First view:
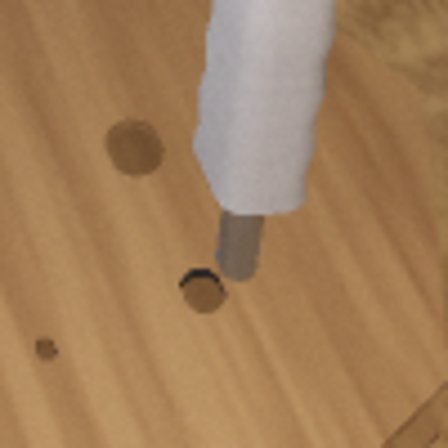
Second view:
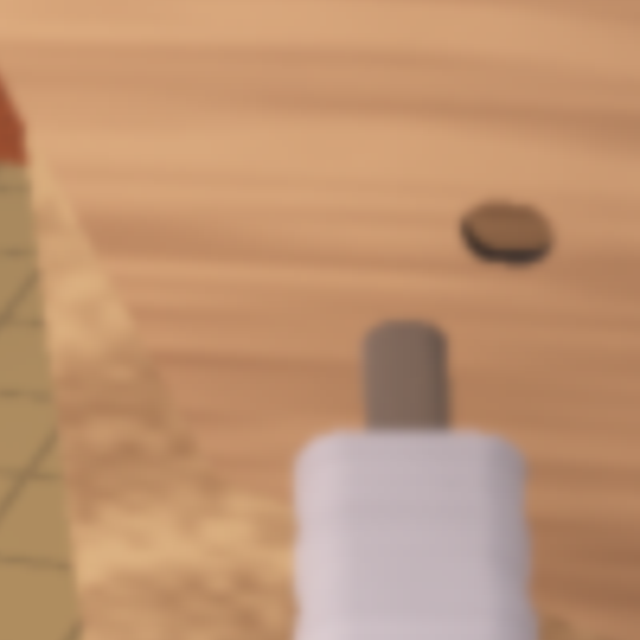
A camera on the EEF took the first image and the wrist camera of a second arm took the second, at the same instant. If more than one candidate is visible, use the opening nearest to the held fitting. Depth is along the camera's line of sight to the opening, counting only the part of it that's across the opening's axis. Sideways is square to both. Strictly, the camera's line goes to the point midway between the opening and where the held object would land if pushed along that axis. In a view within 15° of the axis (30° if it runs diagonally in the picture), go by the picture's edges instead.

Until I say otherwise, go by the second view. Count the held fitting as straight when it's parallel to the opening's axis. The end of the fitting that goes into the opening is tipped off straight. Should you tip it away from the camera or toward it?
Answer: away
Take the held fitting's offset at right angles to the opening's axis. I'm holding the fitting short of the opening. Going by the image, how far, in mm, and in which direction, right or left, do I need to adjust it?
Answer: 3.7 mm, right
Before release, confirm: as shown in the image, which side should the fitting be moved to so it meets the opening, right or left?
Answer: Right
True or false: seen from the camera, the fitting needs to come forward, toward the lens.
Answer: True
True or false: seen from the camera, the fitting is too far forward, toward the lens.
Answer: False
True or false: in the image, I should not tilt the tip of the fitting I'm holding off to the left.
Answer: True
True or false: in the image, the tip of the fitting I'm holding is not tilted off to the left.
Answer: False
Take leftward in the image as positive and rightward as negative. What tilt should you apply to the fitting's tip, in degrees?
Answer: -16°
